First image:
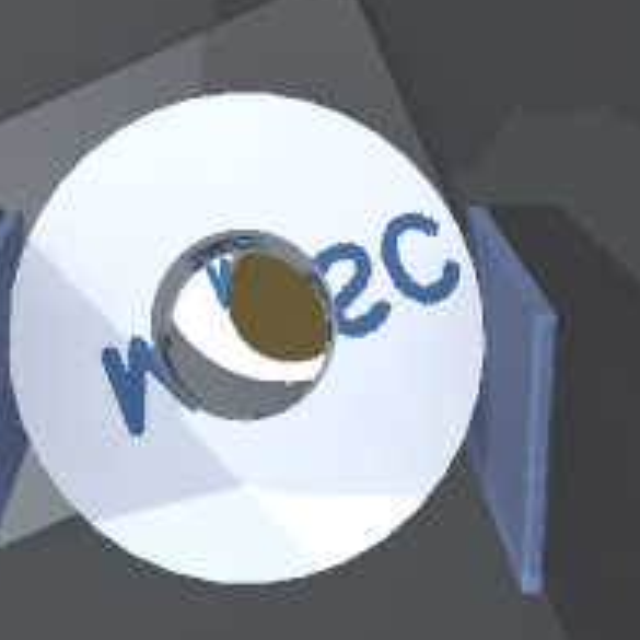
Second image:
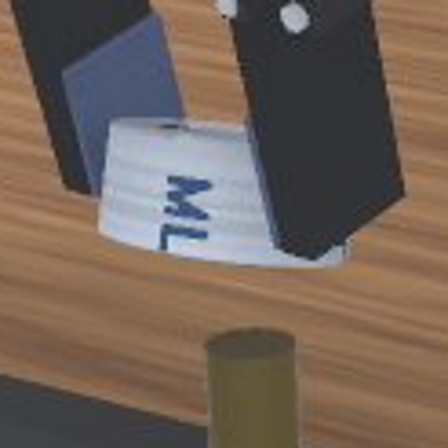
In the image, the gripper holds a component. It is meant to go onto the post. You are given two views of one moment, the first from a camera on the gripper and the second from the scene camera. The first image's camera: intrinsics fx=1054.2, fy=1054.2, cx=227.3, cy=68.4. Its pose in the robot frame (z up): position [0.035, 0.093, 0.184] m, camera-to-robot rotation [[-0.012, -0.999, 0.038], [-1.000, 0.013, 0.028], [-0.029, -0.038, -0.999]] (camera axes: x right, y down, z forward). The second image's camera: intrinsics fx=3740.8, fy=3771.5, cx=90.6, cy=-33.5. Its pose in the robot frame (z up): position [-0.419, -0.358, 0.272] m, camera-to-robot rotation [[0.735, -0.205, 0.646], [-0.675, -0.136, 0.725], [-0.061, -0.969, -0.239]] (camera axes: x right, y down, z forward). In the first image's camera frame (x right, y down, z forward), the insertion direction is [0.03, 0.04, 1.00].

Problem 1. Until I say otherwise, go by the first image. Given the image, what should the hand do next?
Swing the component's back end 14° down in the image, pivoting on its leading end. Move the component 5.2 mm right and 0.7 mm up in the image. Then push it straight on.

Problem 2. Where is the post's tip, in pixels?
[291, 297]

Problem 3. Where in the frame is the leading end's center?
[248, 331]

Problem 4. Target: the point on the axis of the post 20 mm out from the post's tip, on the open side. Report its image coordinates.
[296, 331]

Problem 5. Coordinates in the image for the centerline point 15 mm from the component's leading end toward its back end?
[244, 324]

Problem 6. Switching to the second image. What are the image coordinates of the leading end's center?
[222, 244]

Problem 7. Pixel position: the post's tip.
[250, 343]

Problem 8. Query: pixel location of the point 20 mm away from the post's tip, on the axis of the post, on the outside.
[244, 233]

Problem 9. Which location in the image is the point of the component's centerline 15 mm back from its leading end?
[231, 159]

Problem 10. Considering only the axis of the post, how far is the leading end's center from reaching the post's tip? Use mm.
17.1 mm

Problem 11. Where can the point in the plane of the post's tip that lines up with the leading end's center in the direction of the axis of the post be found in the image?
[227, 338]

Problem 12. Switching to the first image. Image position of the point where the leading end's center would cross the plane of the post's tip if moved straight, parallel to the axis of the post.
[249, 302]

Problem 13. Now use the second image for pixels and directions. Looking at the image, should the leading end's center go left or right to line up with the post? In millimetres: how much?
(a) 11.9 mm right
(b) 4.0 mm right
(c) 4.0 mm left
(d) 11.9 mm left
b
